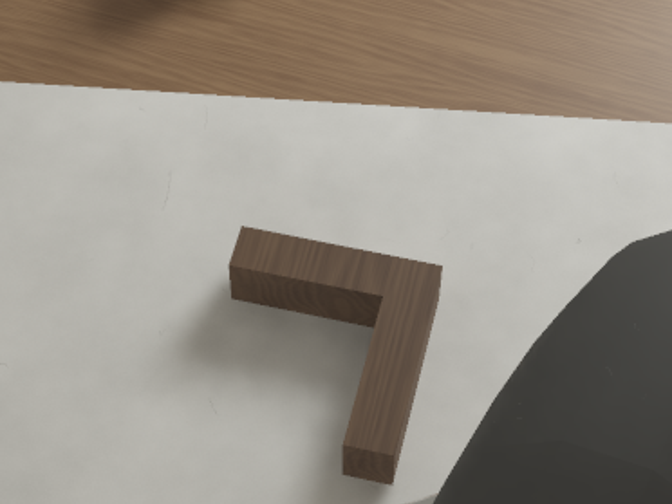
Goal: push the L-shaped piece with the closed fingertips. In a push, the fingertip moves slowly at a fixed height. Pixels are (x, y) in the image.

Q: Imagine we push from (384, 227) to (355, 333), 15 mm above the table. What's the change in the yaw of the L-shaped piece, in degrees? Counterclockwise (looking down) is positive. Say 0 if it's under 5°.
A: 0
